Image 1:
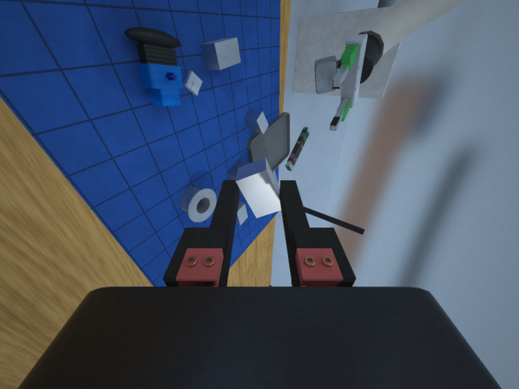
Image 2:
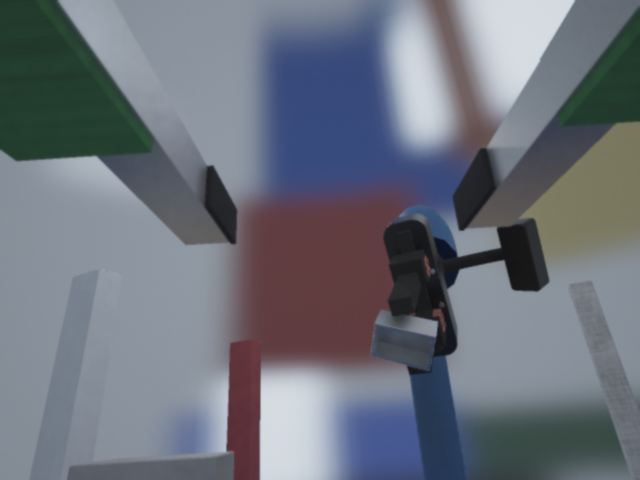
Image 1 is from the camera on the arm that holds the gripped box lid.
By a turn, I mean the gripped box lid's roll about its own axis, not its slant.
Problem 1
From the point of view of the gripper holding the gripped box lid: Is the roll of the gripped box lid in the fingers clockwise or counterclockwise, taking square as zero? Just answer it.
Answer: counterclockwise

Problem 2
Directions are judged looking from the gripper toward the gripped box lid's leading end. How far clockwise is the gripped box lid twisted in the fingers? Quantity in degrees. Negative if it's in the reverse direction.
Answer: -23

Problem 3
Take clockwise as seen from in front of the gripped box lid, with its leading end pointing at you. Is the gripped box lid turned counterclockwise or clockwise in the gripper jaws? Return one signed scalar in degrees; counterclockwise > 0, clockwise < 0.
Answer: -23
